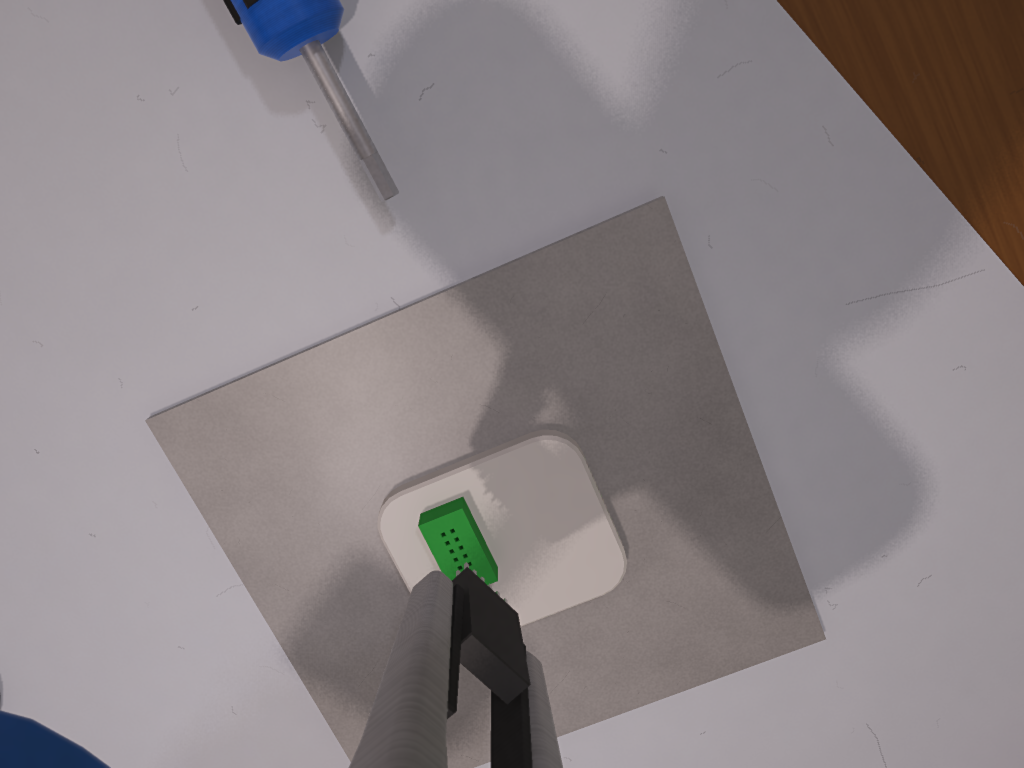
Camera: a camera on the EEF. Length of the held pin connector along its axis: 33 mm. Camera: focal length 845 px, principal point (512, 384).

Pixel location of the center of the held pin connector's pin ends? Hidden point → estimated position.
(481, 585)
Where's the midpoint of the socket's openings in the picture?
(458, 553)
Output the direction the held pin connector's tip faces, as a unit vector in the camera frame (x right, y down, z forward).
[-0.08, -0.25, 0.97]
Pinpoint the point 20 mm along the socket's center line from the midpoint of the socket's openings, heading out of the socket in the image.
(454, 597)
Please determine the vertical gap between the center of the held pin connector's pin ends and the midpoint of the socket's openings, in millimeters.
19.4 mm
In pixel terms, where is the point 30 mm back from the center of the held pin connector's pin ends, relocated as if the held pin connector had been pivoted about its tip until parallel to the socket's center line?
(479, 668)
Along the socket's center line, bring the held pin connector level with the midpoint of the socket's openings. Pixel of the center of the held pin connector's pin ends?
(482, 544)
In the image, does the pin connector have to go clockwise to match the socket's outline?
Yes.
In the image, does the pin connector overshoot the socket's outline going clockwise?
No.
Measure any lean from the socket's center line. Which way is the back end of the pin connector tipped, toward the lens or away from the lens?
Toward the lens
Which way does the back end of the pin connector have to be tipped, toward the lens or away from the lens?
Away from the lens
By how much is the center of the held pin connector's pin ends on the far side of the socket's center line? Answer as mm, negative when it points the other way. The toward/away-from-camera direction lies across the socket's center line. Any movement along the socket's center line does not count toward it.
-3.0
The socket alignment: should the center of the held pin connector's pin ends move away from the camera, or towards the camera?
away
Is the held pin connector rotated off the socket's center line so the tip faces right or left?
left
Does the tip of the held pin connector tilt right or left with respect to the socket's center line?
left
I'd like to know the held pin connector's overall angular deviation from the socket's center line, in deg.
5°
